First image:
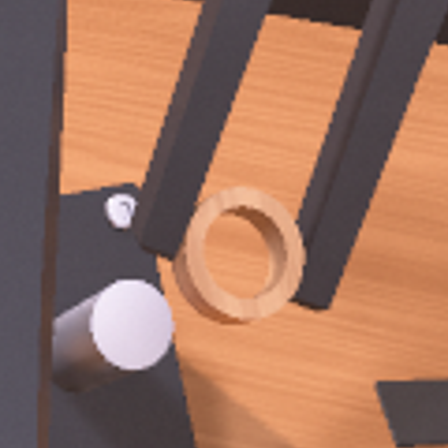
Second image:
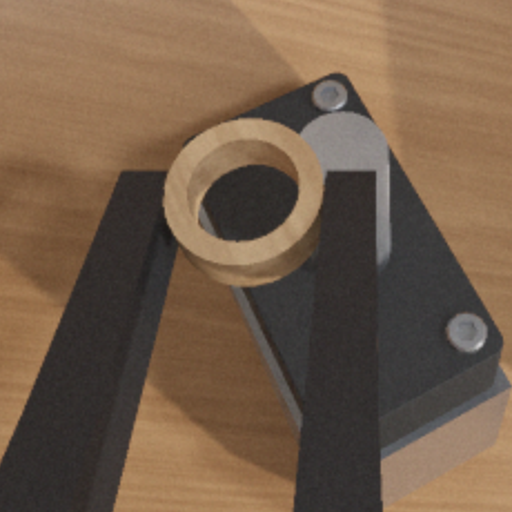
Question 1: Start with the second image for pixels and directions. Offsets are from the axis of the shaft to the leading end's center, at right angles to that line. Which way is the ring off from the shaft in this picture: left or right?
left
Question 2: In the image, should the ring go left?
No
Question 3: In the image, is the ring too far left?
Yes
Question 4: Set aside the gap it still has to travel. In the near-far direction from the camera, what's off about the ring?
It's too near the camera.
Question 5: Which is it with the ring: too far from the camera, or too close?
Too close to the camera, 10.7 mm.
